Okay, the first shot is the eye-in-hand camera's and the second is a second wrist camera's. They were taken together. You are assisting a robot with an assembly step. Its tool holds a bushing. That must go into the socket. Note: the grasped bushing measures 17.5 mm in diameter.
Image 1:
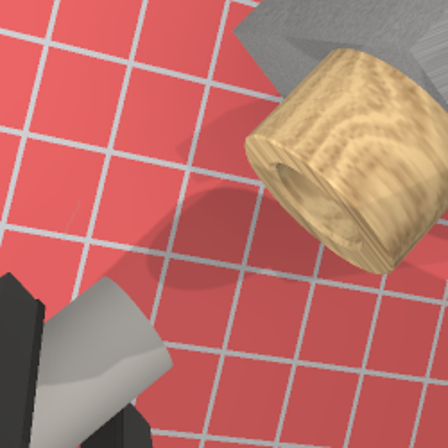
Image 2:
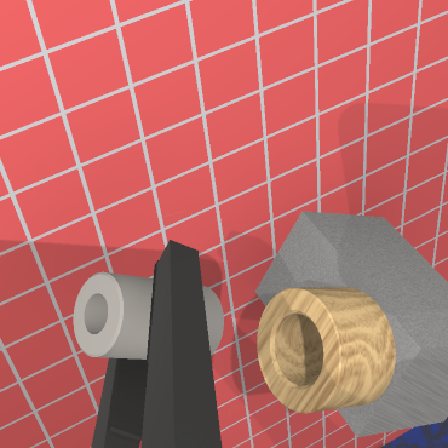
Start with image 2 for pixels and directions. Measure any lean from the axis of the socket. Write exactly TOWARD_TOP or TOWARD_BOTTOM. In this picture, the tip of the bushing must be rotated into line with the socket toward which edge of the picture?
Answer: TOWARD_TOP
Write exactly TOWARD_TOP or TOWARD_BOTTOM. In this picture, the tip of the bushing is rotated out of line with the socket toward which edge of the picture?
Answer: TOWARD_BOTTOM
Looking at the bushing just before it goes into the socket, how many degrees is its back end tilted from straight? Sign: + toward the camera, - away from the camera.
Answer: +7°
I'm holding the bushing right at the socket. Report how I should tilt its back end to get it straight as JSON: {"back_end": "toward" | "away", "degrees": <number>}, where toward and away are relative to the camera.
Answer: {"back_end": "away", "degrees": 7}
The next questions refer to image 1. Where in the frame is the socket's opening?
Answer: x=314, y=206
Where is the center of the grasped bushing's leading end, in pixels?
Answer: x=136, y=321
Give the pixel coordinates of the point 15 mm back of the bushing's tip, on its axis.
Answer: x=61, y=382
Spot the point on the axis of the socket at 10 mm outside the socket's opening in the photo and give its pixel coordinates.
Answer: x=274, y=249
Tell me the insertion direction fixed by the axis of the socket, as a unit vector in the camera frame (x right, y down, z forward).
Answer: [0.71, -0.66, 0.24]
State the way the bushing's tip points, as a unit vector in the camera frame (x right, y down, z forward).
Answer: [0.78, -0.55, 0.30]
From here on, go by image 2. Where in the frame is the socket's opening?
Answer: x=295, y=349
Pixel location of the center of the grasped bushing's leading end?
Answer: x=197, y=322
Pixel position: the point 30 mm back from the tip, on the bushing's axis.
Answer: x=97, y=313
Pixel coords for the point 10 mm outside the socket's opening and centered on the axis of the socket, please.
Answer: x=267, y=351
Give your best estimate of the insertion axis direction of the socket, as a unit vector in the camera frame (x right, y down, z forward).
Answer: [0.81, 0.15, 0.57]
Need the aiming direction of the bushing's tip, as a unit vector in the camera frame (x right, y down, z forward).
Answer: [0.73, 0.27, 0.63]
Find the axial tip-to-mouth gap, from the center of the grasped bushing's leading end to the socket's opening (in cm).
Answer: 3.4 cm
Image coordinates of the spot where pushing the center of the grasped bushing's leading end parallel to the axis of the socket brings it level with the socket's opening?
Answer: x=297, y=318
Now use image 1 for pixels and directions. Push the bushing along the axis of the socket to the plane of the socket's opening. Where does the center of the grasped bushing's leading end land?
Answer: x=278, y=173
